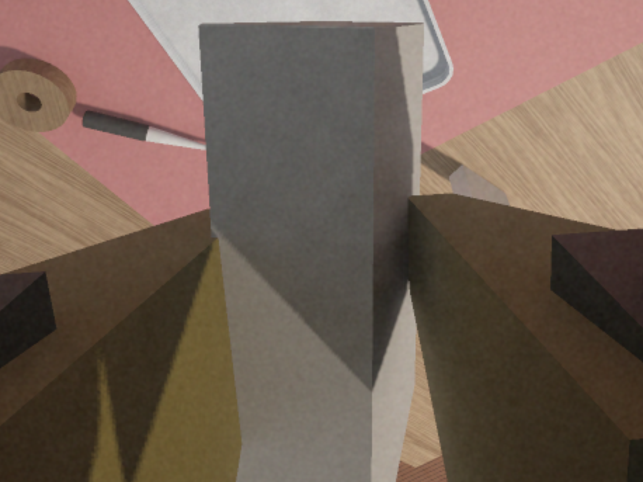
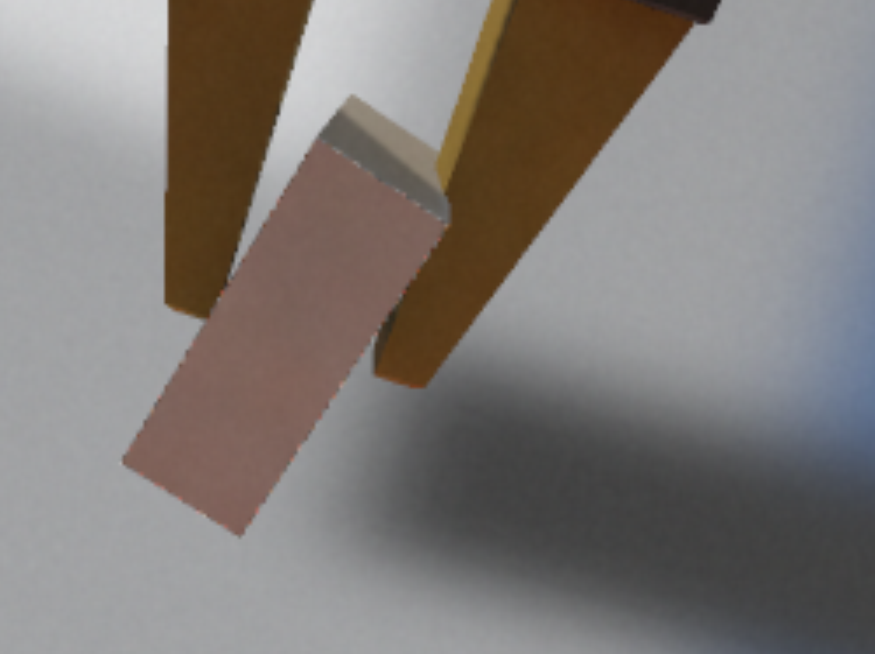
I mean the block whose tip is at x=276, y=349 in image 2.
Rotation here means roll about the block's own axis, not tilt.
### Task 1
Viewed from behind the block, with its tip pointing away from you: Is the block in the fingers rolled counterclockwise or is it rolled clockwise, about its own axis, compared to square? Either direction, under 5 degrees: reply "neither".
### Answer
counterclockwise

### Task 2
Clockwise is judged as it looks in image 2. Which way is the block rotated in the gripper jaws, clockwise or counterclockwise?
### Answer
clockwise

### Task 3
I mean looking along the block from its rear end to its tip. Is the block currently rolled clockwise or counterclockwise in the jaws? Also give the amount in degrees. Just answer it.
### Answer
14 degrees counterclockwise

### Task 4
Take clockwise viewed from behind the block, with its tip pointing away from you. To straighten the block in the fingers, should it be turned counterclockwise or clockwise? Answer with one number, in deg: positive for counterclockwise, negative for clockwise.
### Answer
-14
